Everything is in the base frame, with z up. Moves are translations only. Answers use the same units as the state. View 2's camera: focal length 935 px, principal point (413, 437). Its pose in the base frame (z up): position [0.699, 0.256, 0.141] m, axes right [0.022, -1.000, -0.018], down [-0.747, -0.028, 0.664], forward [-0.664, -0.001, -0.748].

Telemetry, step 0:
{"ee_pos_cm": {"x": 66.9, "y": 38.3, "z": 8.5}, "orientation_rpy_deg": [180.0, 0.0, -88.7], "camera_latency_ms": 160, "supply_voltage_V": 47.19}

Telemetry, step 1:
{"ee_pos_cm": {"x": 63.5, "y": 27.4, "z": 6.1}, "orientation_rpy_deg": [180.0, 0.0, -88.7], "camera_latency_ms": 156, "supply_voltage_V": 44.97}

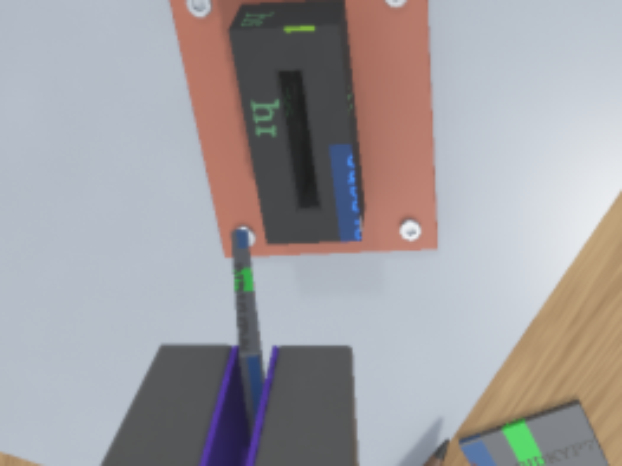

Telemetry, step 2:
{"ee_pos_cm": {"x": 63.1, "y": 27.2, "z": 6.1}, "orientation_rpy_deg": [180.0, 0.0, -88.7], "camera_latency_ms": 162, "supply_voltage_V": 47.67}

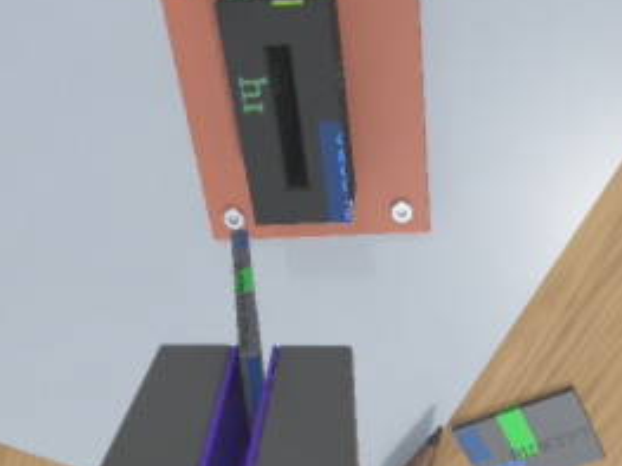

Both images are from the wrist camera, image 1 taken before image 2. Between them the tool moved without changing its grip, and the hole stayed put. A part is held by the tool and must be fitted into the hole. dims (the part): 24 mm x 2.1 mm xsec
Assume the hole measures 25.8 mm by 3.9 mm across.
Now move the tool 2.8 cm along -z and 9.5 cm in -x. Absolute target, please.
{"x": 53.6, "y": 27.2, "z": 3.3}
